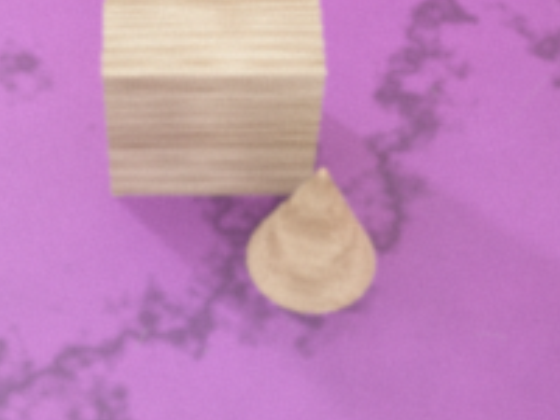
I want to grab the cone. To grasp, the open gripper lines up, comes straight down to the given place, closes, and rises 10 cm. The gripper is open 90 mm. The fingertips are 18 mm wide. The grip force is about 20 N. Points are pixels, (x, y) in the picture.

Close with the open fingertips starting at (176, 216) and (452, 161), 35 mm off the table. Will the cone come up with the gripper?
Yes.
